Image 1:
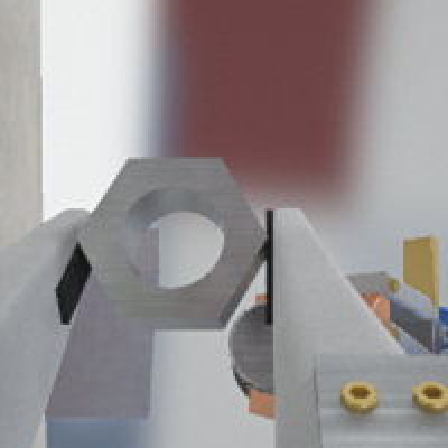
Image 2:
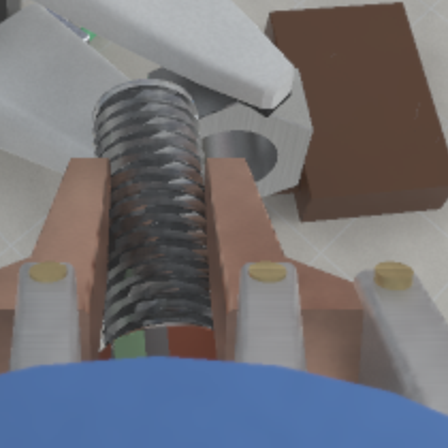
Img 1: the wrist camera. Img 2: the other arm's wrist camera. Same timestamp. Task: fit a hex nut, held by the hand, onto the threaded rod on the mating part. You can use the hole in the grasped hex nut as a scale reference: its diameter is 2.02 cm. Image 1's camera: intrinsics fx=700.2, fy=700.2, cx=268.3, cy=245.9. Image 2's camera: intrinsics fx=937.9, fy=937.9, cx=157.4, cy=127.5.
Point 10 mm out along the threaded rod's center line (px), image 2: [140, 72]
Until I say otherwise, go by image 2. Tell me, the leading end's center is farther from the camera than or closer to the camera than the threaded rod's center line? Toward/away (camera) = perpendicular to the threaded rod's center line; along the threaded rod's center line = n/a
Farther
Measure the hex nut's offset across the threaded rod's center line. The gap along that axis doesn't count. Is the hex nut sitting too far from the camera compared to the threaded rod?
Yes
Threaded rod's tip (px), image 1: [273, 343]
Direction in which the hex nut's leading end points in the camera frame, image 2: [0.08, 0.77, -0.64]
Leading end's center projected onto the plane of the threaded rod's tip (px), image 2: [231, 172]
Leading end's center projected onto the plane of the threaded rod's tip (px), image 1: [183, 259]
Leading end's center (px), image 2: [229, 161]
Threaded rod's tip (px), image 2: [144, 111]
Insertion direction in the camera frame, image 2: [0.08, 0.77, -0.64]
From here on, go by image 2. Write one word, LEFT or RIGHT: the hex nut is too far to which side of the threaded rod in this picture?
RIGHT
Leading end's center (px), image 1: [182, 256]
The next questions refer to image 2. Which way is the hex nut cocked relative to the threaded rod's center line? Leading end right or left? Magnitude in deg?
0°
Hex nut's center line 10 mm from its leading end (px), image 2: [223, 124]
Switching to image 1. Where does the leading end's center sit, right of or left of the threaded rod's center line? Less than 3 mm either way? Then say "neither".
Left
